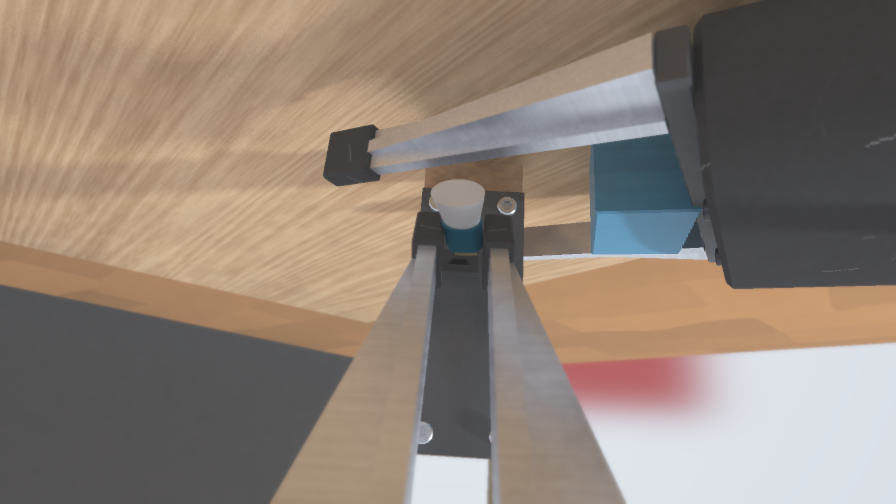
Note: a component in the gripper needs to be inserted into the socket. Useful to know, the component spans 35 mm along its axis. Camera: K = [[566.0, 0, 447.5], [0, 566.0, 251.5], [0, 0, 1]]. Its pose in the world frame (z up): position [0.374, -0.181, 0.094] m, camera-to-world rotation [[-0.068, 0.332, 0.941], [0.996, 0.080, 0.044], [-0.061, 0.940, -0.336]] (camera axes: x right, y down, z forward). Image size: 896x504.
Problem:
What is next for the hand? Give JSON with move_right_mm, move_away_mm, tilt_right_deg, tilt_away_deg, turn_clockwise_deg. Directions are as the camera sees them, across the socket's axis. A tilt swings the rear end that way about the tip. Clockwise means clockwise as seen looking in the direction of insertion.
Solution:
{"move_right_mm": -2.0, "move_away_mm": 1.2, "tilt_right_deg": 4, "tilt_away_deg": -2, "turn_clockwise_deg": 1}
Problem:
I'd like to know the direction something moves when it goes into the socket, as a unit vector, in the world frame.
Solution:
[1.00, 0.08, 0.00]
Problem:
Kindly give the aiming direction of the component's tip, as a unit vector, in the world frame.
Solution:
[0.99, 0.16, 0.04]
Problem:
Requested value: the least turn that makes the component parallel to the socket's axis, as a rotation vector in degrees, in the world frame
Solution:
[0, 2, -4]
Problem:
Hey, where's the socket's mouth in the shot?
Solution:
(459, 261)
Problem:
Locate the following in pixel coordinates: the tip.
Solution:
(466, 252)
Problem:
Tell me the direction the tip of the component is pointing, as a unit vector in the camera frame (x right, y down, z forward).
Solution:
[0.09, 0.38, 0.92]
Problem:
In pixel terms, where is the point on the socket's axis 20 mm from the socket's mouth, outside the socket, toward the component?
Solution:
(459, 236)
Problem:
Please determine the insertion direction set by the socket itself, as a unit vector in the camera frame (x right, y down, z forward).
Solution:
[0.01, 0.34, 0.94]
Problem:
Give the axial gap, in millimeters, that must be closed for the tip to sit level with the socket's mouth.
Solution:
11 mm
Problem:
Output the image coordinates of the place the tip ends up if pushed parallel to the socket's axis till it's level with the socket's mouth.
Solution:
(465, 265)
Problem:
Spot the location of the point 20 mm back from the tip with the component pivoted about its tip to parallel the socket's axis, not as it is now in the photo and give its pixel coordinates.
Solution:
(468, 225)
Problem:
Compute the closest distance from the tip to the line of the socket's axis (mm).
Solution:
2
